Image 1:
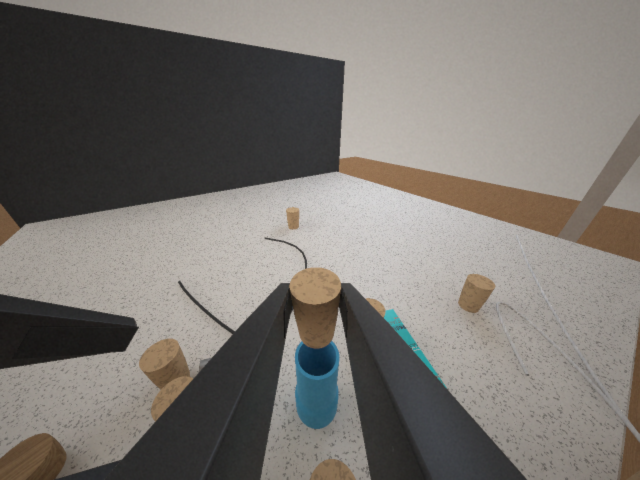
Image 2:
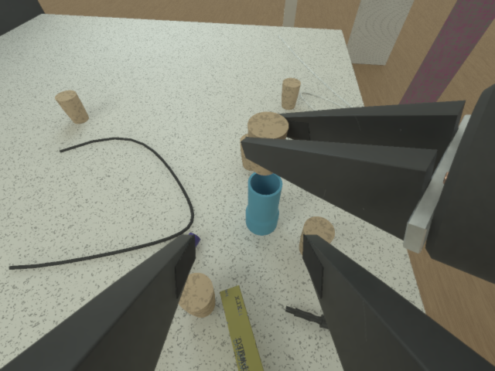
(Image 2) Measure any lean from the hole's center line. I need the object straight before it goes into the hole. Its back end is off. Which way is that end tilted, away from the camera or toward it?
Toward the camera.
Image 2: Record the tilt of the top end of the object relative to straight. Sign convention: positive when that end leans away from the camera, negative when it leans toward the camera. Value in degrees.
-1.7°
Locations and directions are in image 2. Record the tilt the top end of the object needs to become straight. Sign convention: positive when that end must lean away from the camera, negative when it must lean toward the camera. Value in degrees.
1.7°
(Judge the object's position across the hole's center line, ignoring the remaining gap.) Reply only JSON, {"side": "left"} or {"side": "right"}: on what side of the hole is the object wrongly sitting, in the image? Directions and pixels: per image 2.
{"side": "left"}
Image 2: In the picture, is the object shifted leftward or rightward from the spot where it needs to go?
It's shifted leftward.
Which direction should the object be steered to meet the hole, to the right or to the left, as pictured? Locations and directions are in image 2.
It should be steered to the right.
